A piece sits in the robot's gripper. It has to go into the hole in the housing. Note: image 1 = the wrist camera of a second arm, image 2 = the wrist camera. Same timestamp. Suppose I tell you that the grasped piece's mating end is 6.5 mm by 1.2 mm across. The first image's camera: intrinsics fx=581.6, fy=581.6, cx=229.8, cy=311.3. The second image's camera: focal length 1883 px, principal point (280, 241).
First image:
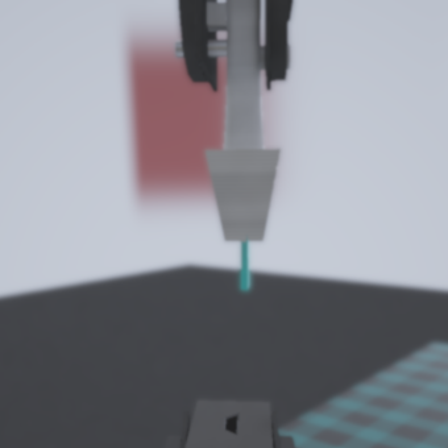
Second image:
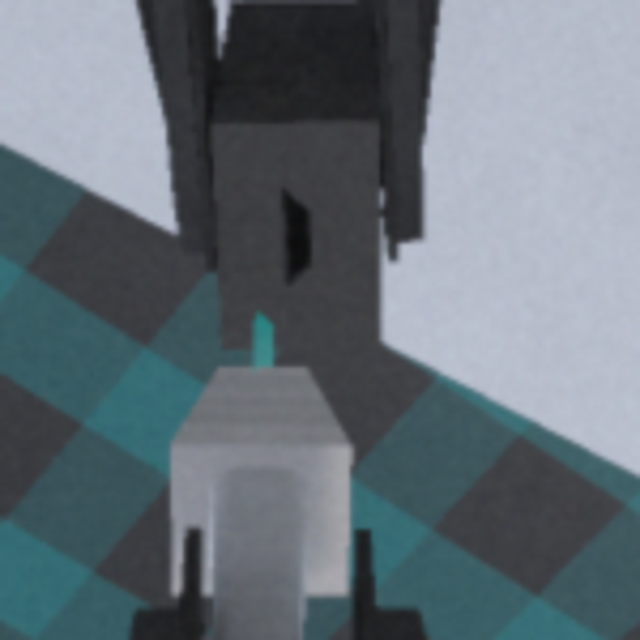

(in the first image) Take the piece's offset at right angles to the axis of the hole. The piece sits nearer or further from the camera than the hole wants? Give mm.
Nearer, 2.9 mm.
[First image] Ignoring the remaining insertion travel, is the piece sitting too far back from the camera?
No.
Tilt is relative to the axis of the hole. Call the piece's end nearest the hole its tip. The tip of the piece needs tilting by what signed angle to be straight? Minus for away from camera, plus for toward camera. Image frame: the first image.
-2.0°
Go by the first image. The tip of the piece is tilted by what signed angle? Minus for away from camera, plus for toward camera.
+2.0°
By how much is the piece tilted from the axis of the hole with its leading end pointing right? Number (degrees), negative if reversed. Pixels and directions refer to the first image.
1.1
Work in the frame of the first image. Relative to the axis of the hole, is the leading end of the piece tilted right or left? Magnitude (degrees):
1.1 degrees right
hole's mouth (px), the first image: (231, 423)
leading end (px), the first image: (245, 288)
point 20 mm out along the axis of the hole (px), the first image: (232, 307)
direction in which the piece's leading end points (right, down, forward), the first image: [0.01, 0.98, 0.19]
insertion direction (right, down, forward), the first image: [-0.01, 0.98, 0.22]
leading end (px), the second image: (263, 348)
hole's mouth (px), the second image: (298, 238)
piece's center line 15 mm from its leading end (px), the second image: (261, 471)
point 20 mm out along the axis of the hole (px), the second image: (294, 358)
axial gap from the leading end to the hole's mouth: 23.7 mm
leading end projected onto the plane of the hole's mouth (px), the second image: (273, 207)
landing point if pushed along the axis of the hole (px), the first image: (242, 430)
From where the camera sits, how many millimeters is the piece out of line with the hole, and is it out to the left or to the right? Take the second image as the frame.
2.2 mm, to the left
